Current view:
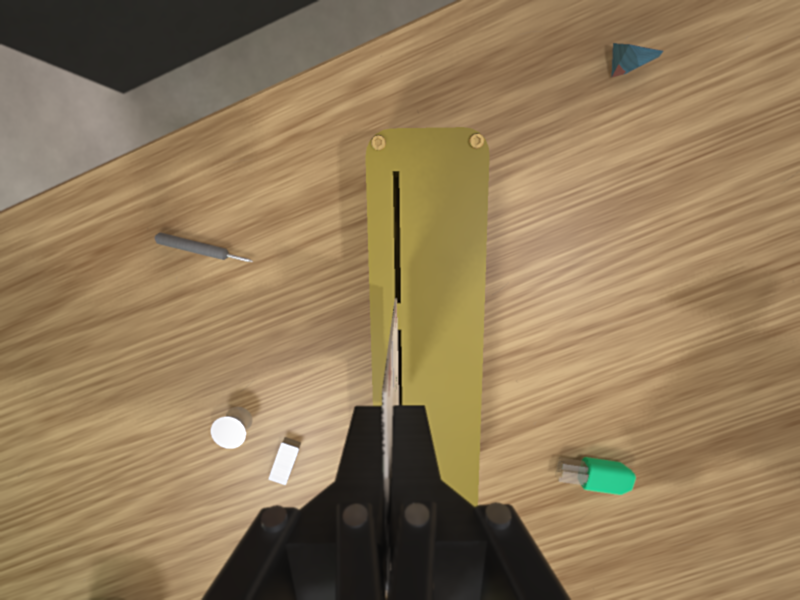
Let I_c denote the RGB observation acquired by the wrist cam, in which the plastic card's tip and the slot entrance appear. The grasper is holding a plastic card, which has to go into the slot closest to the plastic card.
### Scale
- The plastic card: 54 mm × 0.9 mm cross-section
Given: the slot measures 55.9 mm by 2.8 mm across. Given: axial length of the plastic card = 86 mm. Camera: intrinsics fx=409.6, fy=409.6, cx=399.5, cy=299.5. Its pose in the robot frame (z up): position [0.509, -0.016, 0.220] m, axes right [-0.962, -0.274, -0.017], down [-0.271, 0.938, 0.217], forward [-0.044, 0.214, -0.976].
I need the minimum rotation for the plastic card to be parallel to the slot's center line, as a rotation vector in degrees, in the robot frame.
[0, 0, 0]
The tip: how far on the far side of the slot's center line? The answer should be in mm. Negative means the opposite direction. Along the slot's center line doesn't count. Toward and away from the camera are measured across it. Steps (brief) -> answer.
Tip at (396, 361), slot at (399, 387)
Gap along the axis ≈ 15.3 mm
Pushed straight in, it lands at (397, 349)
Its miss has a component of 38.1 px closer to the camera
Scale that way ≈ 2.06 px/mm
Offset = 38.1 / 2.06 = 18.5 mm
Answer: -18.5
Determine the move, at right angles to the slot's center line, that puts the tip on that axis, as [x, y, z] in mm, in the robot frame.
[-5.7, 17.7, 0.0]
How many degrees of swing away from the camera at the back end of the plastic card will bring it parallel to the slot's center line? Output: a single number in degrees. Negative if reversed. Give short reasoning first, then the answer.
If it were straight, the plastic card would be seen about 21° from end-on
It's seen about 21° from end-on
Its back end leans 21 - 21 = 0°
Answer: 0
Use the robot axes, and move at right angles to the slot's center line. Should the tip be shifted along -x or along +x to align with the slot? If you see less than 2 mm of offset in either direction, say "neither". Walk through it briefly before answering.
Move right ≈ 1.7 mm, along [-0.97, -0.22, 0.00]
Move farther from the camera ≈ 18.5 mm, along [-0.22, 0.97, 0.00]
x: 1.7 × -0.97 + 18.5 × -0.22 = -5.7 mm
Answer: -x
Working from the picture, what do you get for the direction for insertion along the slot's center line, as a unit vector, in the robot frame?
[0.00, 0.00, -1.00]
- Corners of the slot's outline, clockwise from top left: (395, 329), (401, 329), (402, 442), (397, 442)
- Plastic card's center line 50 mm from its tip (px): (392, 423)
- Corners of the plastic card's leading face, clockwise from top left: (394, 301), (397, 301), (398, 418), (396, 418)
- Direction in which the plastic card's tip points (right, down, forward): [0.02, -0.22, 0.98]
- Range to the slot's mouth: 19.3 cm
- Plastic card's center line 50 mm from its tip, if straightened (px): (392, 423)
